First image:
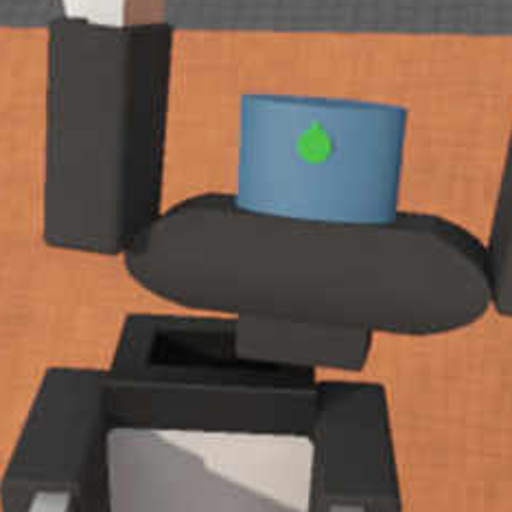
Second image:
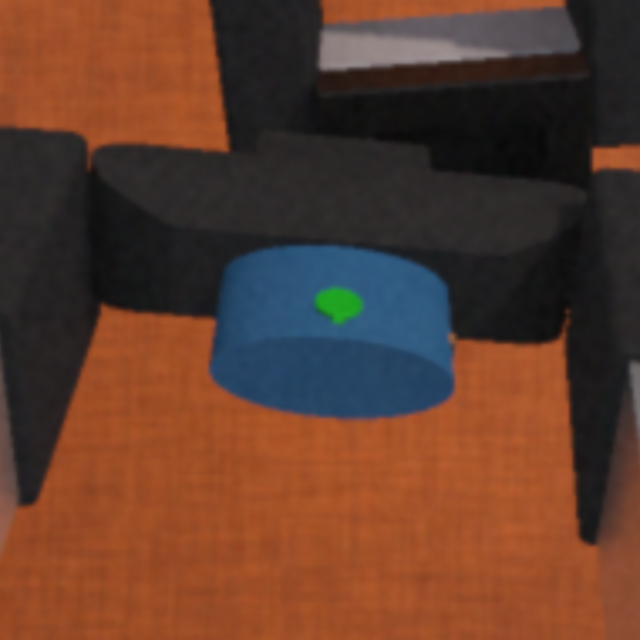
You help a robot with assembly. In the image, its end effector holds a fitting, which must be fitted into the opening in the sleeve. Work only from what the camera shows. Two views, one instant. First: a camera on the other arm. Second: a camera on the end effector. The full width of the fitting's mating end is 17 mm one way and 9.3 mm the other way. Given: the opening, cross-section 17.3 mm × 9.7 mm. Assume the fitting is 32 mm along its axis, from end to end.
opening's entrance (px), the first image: (215, 349)
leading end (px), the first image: (304, 352)
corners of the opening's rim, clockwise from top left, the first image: (156, 329), (280, 335), (279, 370), (147, 364)
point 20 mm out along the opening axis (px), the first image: (218, 208)
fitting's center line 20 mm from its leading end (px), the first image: (315, 204)
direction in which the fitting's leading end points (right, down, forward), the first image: [-0.05, 0.90, 0.42]
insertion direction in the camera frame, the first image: [-0.05, 0.84, 0.54]
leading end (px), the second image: (339, 175)
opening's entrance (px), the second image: (458, 174)
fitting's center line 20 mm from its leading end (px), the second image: (335, 291)
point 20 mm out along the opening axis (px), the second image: (470, 264)
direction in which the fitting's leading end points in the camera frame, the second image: [-0.02, -0.55, 0.84]
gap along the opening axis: 0.8 mm
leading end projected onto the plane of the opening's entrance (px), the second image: (339, 172)
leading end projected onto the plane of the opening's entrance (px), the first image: (304, 357)
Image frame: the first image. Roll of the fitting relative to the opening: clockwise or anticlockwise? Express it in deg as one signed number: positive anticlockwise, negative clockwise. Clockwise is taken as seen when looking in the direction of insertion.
-11
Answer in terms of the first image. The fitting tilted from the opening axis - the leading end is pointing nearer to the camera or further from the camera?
nearer
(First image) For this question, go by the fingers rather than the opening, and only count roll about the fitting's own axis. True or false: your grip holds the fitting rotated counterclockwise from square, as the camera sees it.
False
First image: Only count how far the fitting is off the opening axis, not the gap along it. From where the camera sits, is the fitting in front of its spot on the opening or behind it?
in front
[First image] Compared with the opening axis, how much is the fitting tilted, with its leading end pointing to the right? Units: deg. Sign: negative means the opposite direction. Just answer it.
0
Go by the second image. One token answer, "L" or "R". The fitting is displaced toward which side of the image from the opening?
L
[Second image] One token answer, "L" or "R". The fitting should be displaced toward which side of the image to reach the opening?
R
